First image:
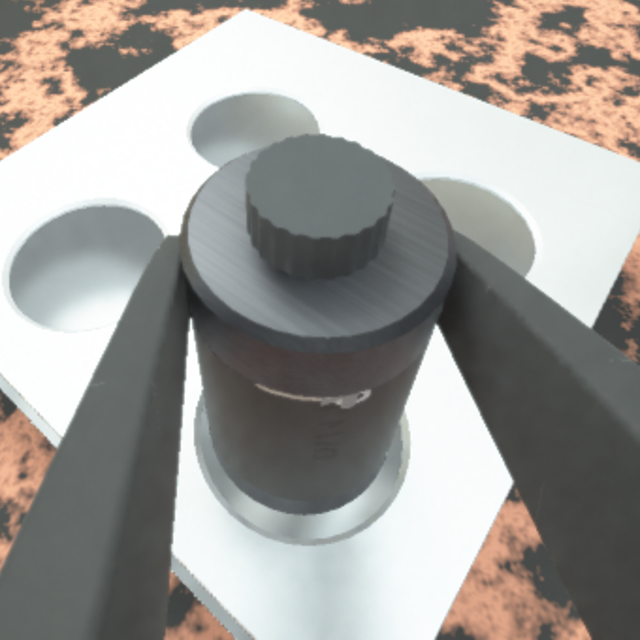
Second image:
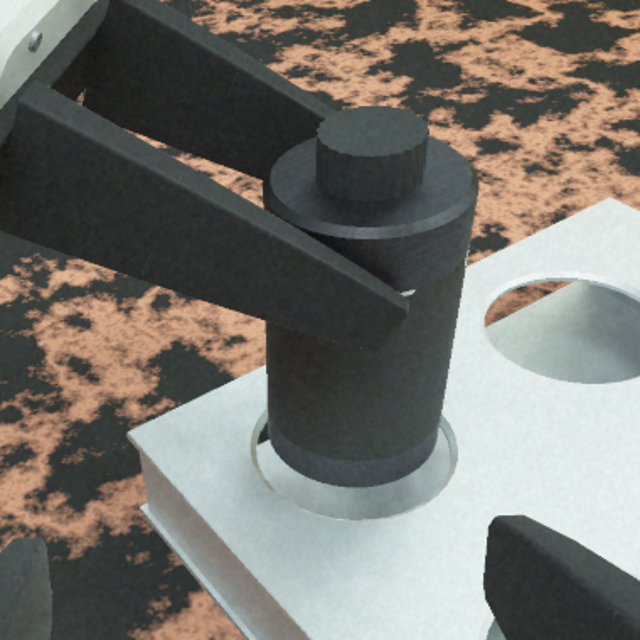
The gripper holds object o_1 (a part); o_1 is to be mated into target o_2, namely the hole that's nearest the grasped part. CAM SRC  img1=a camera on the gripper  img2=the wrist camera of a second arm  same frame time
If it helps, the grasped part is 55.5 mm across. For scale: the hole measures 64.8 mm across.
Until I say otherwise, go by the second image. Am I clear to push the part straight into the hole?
Yes. It's lined up and straight, so slide it straight in.
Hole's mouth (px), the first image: [300, 424]
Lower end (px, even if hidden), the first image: [298, 419]
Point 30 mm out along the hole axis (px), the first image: [304, 379]
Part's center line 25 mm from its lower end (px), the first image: [301, 382]
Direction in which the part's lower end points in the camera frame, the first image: [0.04, 0.70, 0.71]
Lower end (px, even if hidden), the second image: [351, 430]
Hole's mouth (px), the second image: [352, 444]
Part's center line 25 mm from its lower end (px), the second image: [355, 373]
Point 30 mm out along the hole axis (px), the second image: [357, 376]
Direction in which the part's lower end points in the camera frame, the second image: [0.10, 0.69, 0.72]
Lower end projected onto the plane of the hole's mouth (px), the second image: [350, 441]
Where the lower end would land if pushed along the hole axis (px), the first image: [297, 426]
